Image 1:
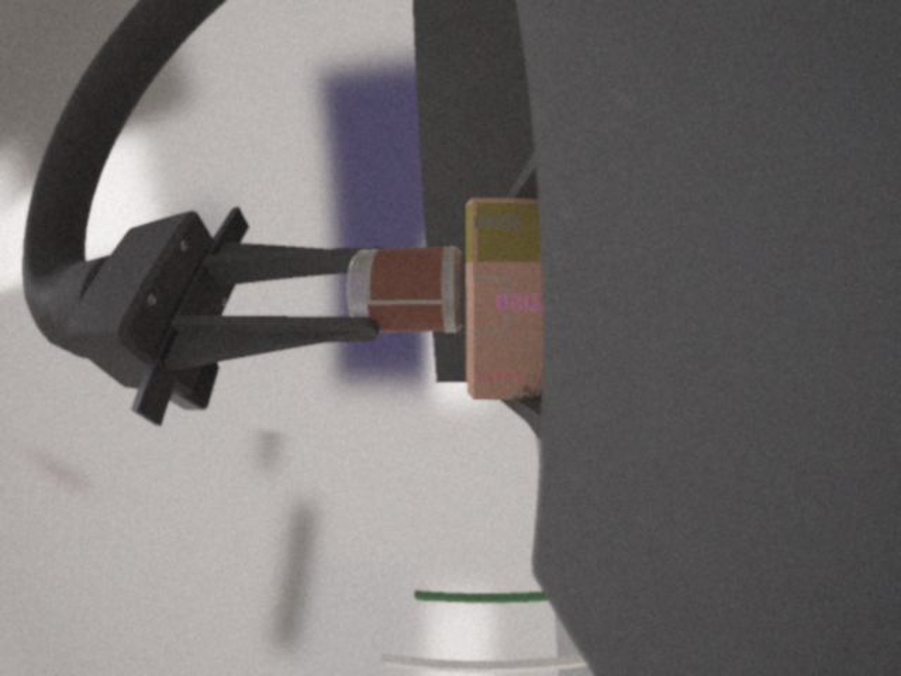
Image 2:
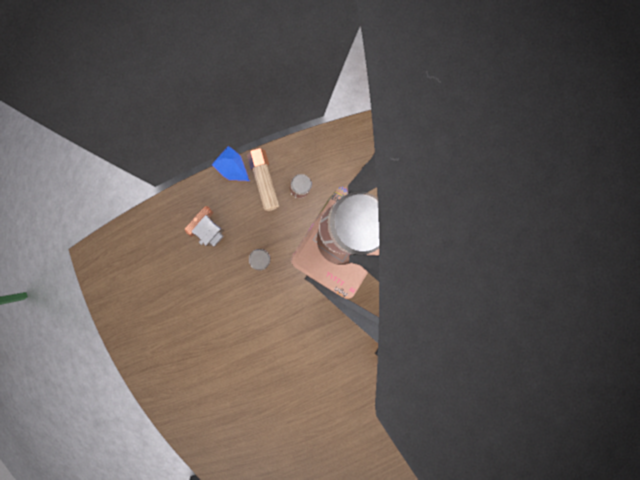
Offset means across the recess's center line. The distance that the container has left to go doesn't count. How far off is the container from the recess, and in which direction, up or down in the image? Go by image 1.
5.5 mm up
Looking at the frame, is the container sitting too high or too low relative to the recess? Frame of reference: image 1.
Too high
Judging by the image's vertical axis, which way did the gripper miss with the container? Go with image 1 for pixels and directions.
Up
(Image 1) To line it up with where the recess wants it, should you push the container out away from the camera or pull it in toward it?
Pull in
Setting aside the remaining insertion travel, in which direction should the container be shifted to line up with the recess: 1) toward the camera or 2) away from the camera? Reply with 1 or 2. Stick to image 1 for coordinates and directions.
1
